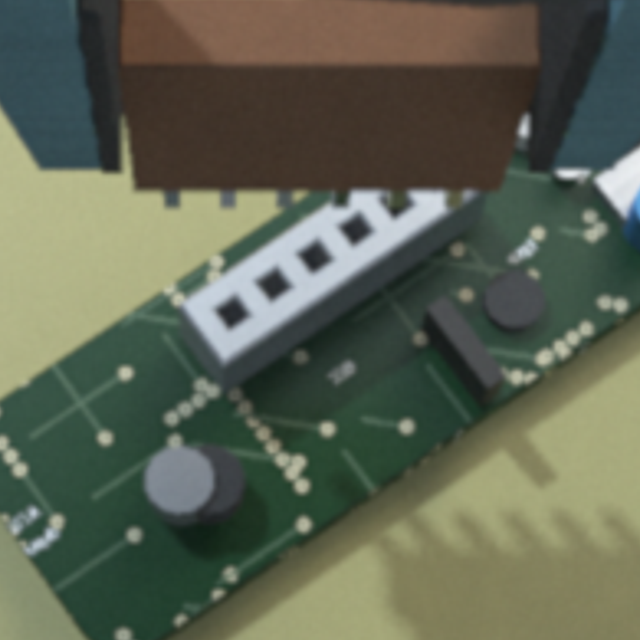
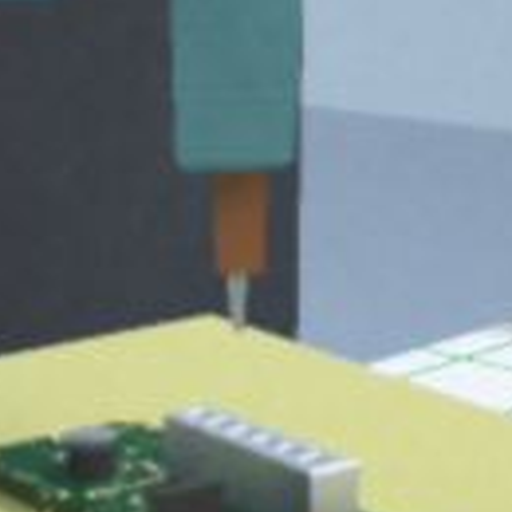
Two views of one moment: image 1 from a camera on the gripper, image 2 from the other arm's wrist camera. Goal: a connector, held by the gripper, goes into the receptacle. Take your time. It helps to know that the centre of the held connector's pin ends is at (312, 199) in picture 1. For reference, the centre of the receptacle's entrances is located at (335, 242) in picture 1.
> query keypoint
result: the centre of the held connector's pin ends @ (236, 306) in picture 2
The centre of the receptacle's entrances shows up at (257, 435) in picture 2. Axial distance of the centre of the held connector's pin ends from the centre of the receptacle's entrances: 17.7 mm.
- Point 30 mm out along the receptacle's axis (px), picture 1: (352, 110)
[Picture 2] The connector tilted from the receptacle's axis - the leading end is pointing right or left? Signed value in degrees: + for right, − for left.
0
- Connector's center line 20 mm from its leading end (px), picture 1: (322, 101)
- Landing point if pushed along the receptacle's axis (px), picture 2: (235, 429)
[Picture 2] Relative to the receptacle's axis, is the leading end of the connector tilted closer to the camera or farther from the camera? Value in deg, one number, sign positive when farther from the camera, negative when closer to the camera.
0
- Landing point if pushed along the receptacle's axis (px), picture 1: (306, 270)
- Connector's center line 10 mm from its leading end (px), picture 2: (236, 235)
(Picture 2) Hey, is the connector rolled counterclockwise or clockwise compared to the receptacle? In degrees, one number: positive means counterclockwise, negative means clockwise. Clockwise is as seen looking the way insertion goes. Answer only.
-35
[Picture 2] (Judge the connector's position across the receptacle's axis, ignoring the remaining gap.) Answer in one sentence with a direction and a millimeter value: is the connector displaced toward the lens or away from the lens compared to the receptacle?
It is displaced 2.9 mm away from the lens.
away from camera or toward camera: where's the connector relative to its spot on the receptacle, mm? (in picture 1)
toward camera, 3.2 mm
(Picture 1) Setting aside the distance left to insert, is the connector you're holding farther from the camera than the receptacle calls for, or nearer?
Nearer
